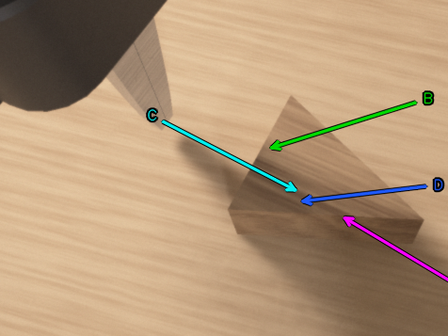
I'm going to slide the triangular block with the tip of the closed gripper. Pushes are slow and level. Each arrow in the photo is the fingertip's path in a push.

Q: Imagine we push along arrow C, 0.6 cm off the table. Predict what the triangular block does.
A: It slides along with almost no turn.
